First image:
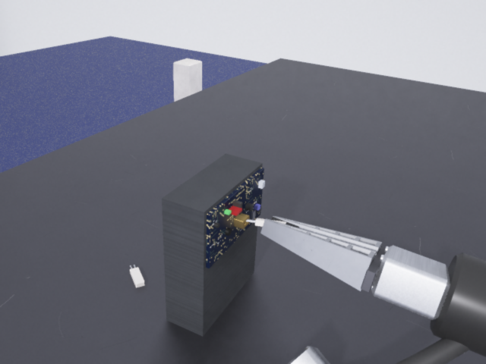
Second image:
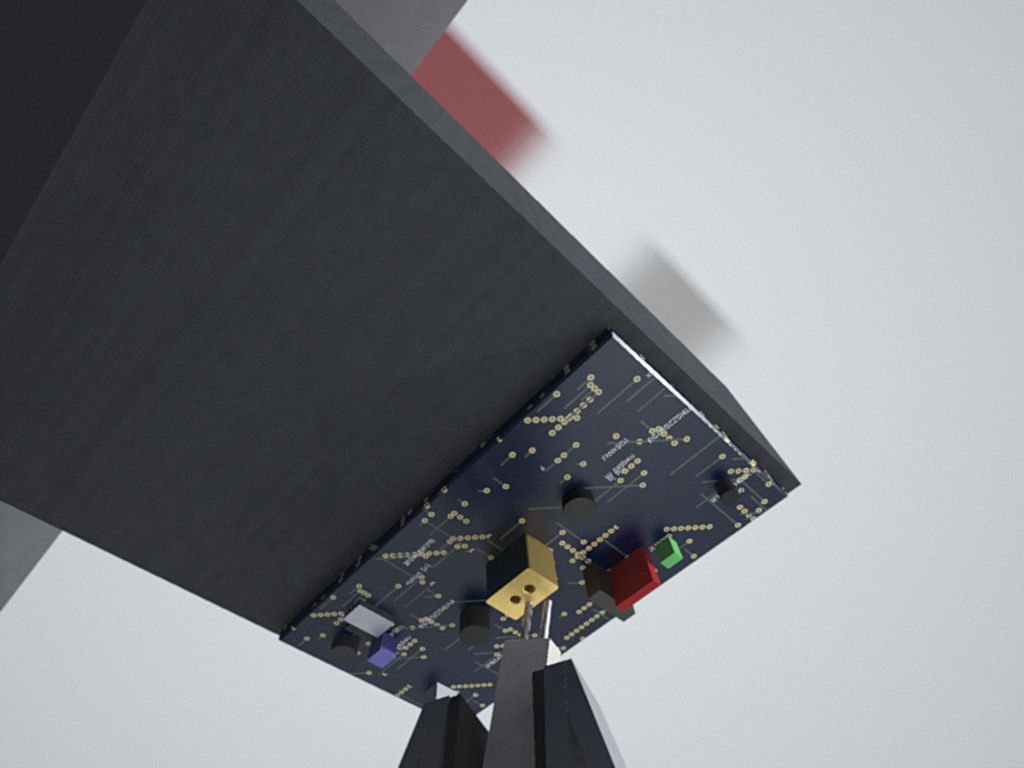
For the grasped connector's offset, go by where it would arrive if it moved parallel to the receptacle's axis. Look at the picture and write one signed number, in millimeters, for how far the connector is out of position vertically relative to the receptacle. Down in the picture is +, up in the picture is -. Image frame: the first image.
-1.6 mm
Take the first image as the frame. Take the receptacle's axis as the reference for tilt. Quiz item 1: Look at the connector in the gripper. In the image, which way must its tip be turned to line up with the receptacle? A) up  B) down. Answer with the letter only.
A
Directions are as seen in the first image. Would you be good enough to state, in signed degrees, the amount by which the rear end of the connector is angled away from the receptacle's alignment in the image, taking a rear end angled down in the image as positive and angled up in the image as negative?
-10°
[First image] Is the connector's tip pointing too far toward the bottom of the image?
Yes
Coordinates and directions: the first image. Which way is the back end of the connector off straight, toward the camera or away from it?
Away from the camera, by 15°.
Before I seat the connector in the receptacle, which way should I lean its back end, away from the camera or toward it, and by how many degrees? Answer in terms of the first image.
Toward the camera, by 15 degrees.
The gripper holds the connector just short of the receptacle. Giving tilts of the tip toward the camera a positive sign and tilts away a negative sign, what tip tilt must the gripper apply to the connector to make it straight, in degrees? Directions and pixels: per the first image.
-15°
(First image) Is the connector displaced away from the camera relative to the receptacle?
No
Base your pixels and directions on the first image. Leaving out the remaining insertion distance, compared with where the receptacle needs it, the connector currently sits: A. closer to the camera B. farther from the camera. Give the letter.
A
